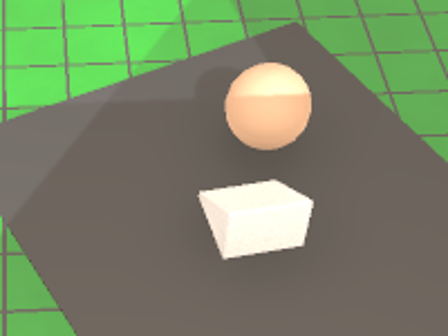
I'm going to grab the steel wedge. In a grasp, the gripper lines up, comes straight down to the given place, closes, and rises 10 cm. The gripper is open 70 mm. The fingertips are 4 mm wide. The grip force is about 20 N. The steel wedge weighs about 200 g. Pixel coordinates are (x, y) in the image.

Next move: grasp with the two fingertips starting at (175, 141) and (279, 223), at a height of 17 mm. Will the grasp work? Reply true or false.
false
